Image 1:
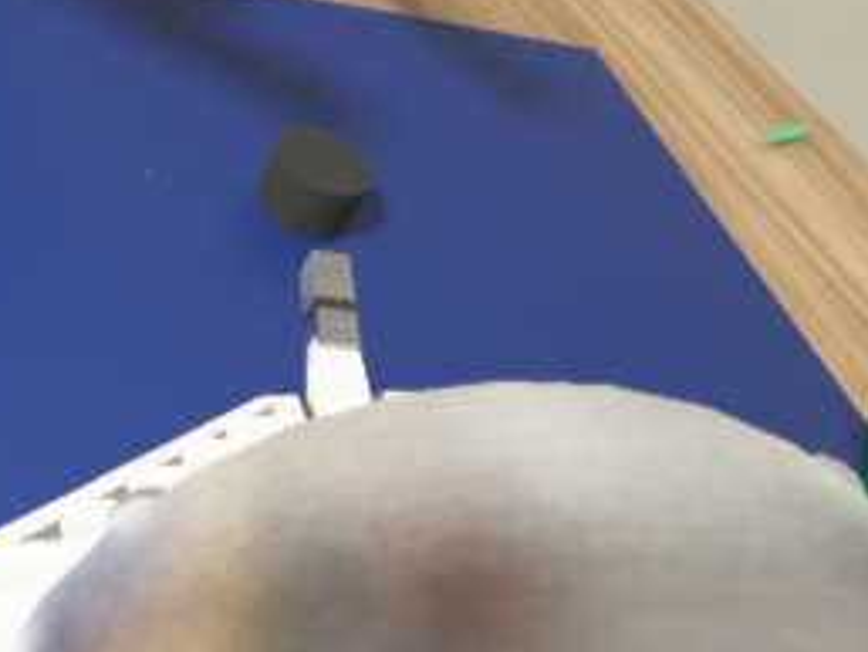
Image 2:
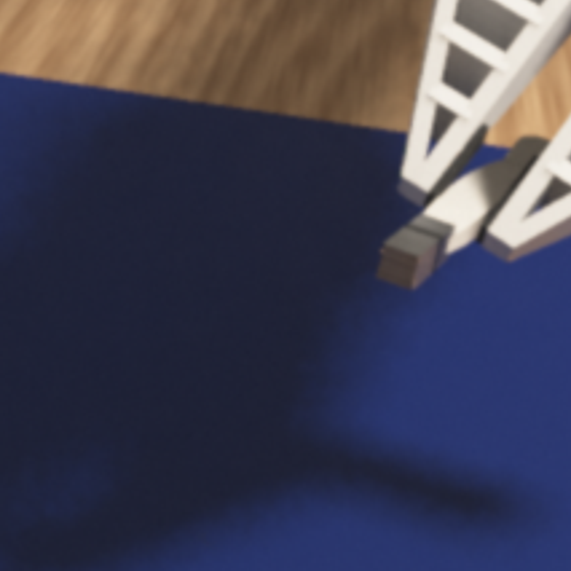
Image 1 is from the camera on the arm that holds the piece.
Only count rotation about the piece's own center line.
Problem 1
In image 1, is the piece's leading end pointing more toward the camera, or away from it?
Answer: away
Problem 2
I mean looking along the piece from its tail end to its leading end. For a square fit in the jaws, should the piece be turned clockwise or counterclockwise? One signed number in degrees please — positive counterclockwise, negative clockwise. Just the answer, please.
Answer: 15
